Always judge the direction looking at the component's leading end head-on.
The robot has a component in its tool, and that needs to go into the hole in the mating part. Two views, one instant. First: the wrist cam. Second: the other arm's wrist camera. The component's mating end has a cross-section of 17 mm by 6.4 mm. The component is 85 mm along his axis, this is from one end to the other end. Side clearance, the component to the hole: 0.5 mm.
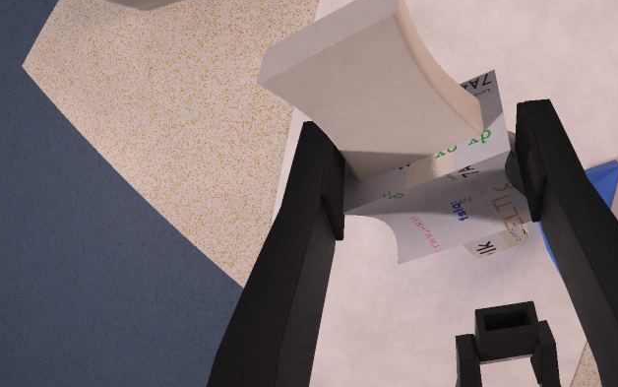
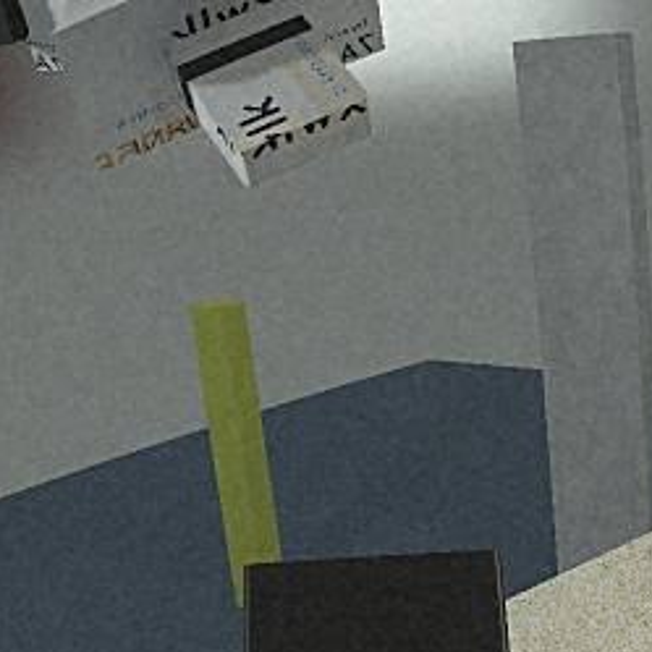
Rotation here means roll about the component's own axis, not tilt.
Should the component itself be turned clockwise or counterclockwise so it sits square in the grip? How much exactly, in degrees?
1.4 deg clockwise
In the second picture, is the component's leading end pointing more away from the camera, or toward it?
Toward
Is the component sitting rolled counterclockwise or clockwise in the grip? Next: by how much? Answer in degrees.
1.4 deg counterclockwise
